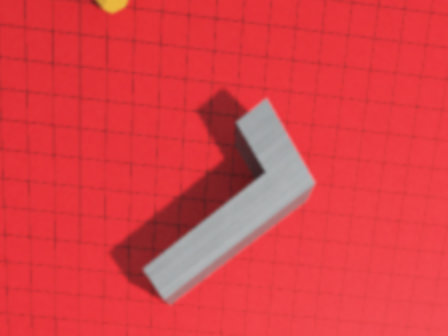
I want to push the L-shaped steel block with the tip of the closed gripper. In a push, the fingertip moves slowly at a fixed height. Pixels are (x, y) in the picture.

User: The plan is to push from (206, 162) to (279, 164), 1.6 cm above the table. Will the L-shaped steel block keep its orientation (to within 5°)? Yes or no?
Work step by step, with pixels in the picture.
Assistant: In the picture, it goes mostly right.
The center of mass is at (235, 215).
The push's line passes above the center of mass.
Pushing right, above the center of mass, turns it clockwise.
Answer: No
